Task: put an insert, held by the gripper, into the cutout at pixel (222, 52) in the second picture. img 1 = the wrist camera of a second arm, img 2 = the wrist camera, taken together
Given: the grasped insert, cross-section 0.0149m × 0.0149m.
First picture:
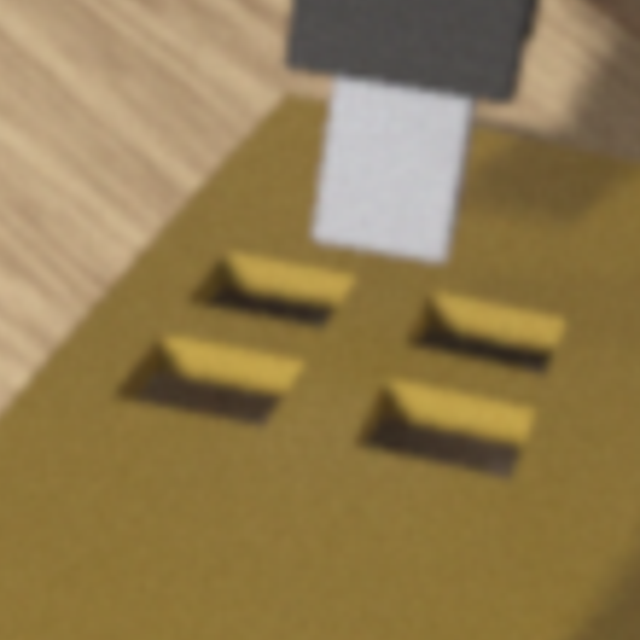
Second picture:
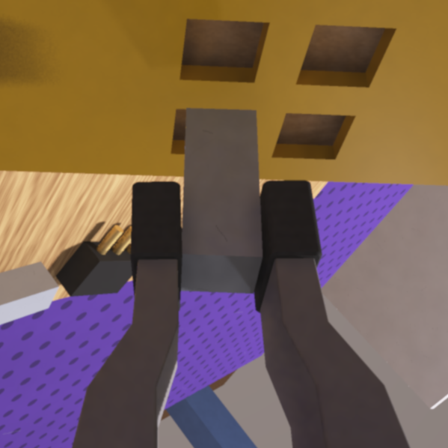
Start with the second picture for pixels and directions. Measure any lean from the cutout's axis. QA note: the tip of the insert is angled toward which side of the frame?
Right

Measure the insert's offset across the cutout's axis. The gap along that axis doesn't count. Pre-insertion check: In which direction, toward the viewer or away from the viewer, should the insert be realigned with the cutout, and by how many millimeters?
Toward the viewer, 13.3 mm

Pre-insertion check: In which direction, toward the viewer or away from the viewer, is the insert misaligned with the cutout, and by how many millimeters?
Away from the viewer, 13.3 mm

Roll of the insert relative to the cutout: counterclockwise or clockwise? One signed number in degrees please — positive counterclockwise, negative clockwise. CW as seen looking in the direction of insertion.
4

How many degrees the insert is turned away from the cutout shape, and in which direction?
4° counterclockwise

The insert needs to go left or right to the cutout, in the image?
Right

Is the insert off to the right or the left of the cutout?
It's off to the left.
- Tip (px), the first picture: (387, 230)
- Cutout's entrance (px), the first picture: (486, 332)
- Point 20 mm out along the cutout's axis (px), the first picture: (513, 178)
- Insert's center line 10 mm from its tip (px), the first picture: (399, 150)
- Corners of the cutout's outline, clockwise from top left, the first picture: (430, 291), (565, 320), (546, 375), (402, 345)
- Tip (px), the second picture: (218, 132)
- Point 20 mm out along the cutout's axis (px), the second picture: (228, 123)
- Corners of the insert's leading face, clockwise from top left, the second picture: (186, 107), (256, 110), (248, 154), (184, 152)
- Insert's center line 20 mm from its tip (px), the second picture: (218, 206)
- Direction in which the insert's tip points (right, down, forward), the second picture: [0.05, -0.84, 0.54]
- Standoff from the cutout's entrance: 10.6 mm
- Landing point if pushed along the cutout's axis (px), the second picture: (216, 96)
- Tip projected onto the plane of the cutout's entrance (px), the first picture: (375, 311)
